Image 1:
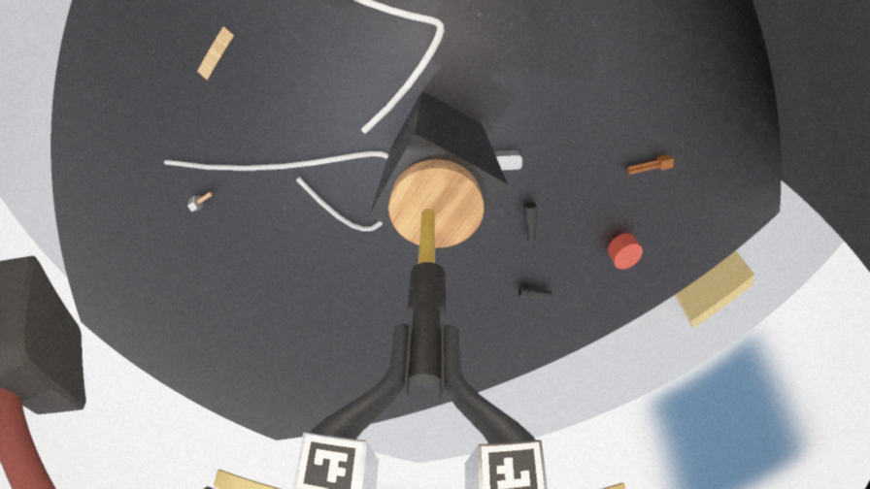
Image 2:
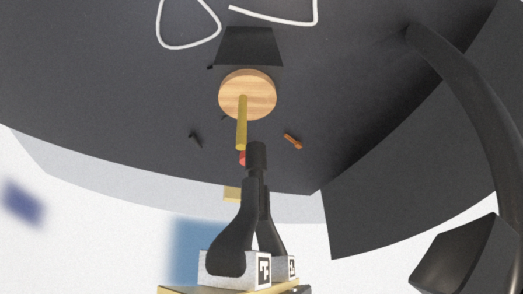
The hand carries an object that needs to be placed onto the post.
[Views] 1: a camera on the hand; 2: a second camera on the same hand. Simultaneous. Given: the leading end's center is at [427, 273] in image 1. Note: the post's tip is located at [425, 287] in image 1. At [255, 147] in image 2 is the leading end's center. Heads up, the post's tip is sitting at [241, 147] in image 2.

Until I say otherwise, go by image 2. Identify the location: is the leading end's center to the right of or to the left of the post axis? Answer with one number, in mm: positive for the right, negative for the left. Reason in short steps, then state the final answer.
Leading end at [255, 147], post at [241, 147]
Gap along the axis ≈ 2.9 mm
Pushed straight on, it lands at [255, 143]
Its miss has a component of 14.5 px to the right
Scale that way ≈ 1.36 px/mm
Offset = 14.5 / 1.36 = 10.7 mm
Answer: 10.7
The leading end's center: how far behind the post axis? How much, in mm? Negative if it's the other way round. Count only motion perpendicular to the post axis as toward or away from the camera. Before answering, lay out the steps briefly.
Image 2: leading end at [255, 147], post at [241, 147]
Image 1: leading end at [427, 273], post at [425, 287]
Let g be the gap along the axis, d the offset away from image 2's camera, and s the offset to the right in image 2
s ≈ 10.7 mm
In image 2 it looks -0.6 mm out along the axis: 0.8 g + 0.6 d - 0.03 s = -0.6
In image 1 it looks 0.8 mm across the axis (right is positive): 0.89 d + 0.45 s = 0.8
Solving: g = 3.0 mm, d = -4.5 mm
Answer: -4.5
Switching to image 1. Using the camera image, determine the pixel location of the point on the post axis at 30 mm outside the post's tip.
[423, 343]
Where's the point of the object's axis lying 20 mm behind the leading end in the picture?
[426, 311]
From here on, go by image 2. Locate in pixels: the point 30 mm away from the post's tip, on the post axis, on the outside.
[240, 184]
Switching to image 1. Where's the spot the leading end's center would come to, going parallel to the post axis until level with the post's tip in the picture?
[428, 269]
